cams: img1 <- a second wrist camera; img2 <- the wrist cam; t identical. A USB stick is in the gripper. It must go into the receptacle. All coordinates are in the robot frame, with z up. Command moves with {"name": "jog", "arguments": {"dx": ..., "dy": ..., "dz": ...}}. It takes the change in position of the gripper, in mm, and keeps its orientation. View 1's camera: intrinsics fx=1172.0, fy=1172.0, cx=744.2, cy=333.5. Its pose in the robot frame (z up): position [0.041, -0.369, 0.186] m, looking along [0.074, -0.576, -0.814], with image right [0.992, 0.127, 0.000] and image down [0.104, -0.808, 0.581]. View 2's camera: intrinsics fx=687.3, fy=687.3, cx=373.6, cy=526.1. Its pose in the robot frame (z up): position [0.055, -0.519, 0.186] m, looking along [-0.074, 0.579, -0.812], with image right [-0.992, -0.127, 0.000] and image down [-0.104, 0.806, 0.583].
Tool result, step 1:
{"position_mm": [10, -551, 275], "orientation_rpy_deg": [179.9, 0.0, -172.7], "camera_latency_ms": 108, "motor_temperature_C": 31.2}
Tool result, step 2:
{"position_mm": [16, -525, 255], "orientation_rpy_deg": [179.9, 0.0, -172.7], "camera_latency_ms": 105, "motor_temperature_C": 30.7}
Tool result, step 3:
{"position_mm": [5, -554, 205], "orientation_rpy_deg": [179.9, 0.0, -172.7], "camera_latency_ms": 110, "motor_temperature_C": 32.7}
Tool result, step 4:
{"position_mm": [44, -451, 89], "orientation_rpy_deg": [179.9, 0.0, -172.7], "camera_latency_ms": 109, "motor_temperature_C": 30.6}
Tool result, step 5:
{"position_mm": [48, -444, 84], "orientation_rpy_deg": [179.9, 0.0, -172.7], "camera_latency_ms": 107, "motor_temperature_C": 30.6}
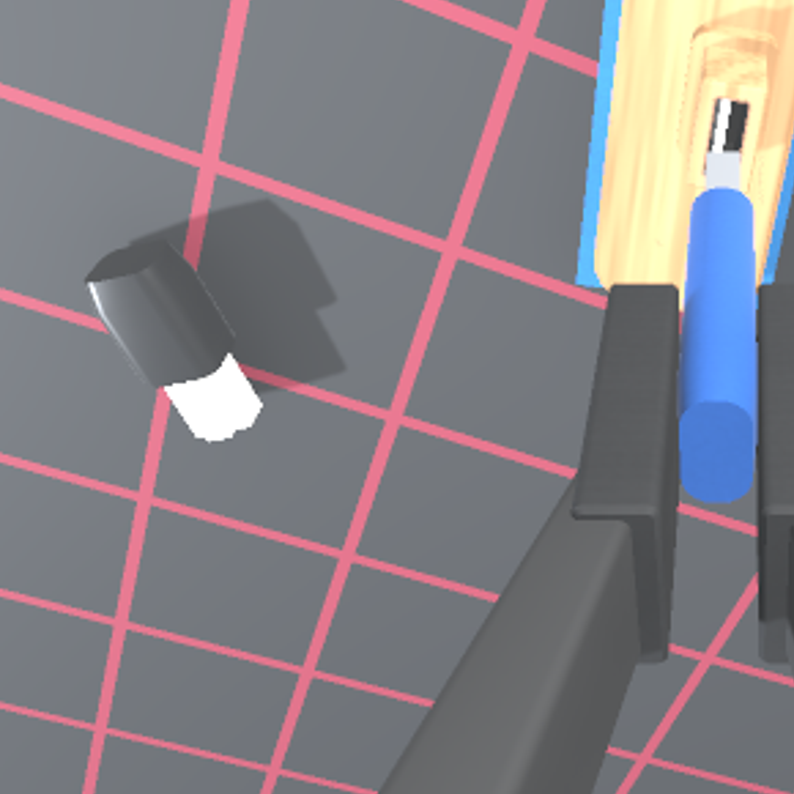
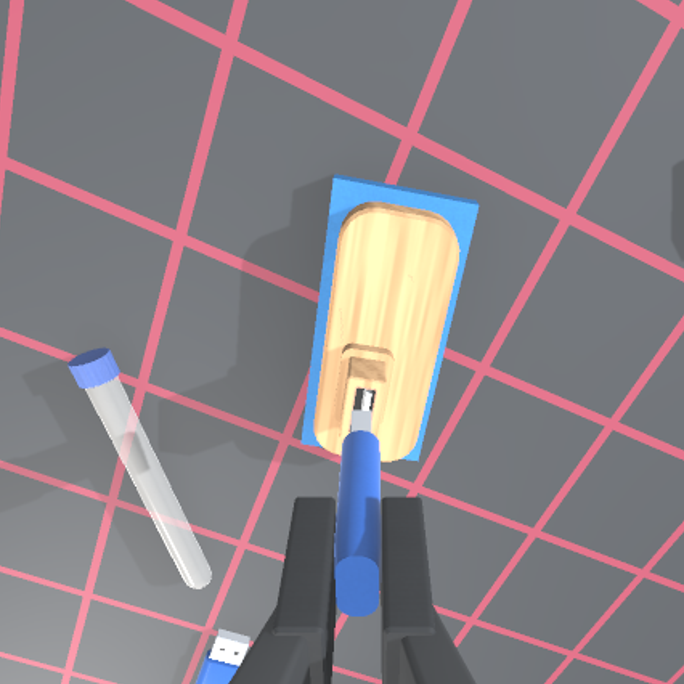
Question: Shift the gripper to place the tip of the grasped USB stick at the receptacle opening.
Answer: {"name": "jog", "arguments": {"dx": 0, "dy": 1, "dz": -13}}

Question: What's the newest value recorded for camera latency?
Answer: 107 ms
